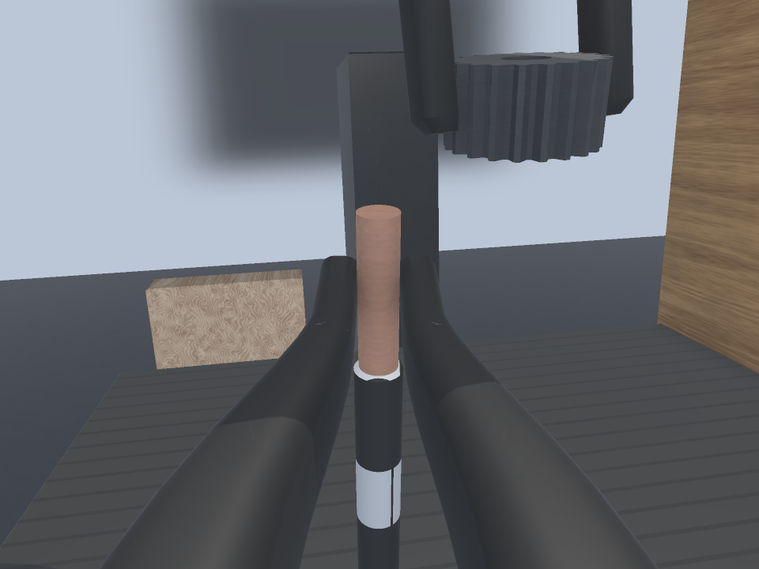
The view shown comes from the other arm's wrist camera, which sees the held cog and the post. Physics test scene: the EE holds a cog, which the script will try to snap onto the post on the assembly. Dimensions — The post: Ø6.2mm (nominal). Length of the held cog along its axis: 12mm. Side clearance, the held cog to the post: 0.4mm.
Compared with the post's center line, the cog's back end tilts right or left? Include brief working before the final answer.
Leading end at [520, 144]
10 mm back along its center line: [525, 72]
If it were straight, that would be at [528, 72]
The difference has a component of 3.0 px left
At about 7.26 px/mm, that's 3.0 / 7.26 = 0.4 mm
Its back end leans asin(0.4 / 10) = 2° that way, so its leading end points right
So: left
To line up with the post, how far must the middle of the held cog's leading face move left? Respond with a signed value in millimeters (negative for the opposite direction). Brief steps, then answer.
Leading end at [520, 144], post at [378, 211]
Gap along the axis ≈ 6.9 mm
Pushed straight on, it lands at [515, 190]
Its miss has a component of 135.5 px right
Scale that way ≈ 6.94 px/mm
Offset = 135.5 / 6.94 = 19.5 mm
So: +19.5
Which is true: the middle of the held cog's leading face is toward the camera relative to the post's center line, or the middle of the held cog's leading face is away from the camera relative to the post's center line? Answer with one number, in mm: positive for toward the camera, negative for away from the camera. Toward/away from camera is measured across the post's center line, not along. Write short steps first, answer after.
Leading end at [520, 144], post at [378, 211]
Gap along the axis ≈ 6.9 mm
Pushed straight on, it lands at [515, 190]
Its miss has a component of 26.9 px away from the camera
Scale that way ≈ 2.06 px/mm
Offset = 26.9 / 2.06 = 13.1 mm
So: -13.1
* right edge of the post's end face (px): [400, 212]
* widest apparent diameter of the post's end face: 45 px
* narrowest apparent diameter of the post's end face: 14 px
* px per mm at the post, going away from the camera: 2.5
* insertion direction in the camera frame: [0.00, 0.90, 0.43]
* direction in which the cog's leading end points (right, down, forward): [0.04, 0.90, 0.42]
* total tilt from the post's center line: 2°
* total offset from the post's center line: 23.5 mm
